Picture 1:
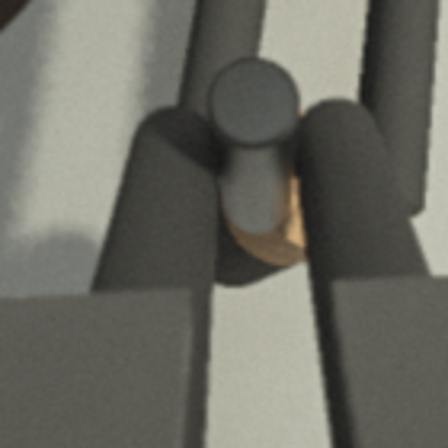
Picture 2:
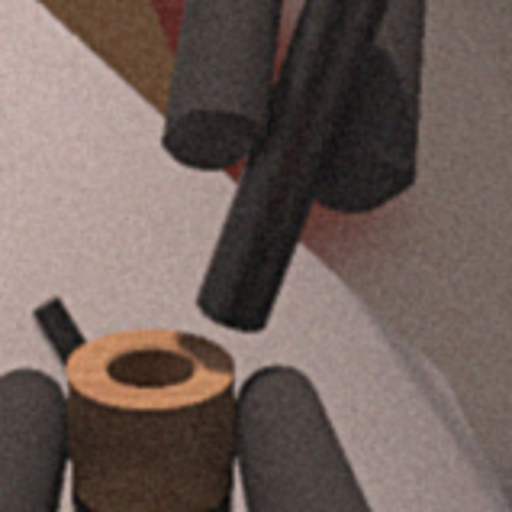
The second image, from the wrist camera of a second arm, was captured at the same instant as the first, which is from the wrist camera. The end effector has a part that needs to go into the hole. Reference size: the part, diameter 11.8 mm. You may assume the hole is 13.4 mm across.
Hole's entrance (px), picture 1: (315, 177)
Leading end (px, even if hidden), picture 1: (257, 198)
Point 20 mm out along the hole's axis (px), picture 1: (360, 149)
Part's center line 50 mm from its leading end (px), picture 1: (254, 120)
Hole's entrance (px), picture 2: (151, 365)
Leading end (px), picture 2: (228, 318)
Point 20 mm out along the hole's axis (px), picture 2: (149, 238)
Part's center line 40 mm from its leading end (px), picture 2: (320, 73)
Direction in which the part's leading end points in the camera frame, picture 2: [-0.32, 0.93, 0.20]
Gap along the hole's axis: 0.004 m
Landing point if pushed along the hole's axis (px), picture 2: (228, 343)
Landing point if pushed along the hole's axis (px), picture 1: (249, 203)
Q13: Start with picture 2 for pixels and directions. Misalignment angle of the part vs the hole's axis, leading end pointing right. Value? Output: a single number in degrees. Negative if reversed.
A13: -19
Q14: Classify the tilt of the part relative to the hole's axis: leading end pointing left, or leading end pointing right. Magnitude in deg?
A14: Left, 19°
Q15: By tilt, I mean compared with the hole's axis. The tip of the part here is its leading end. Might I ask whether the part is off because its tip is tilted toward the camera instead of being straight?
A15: Yes
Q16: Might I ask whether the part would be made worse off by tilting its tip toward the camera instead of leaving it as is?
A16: Yes
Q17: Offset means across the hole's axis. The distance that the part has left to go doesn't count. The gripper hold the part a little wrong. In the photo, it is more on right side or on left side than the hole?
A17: Right side
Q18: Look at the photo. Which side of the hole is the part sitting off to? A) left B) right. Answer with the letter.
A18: B
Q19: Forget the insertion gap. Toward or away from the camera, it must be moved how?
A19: Toward the camera
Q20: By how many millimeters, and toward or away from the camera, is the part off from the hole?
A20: 8 mm away from the camera.
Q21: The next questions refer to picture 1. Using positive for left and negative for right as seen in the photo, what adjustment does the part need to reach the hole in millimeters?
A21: -13 mm
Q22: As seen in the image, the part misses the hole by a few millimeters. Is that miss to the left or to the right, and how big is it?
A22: To the left, 13 mm
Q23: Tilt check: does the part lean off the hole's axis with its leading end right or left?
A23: Right
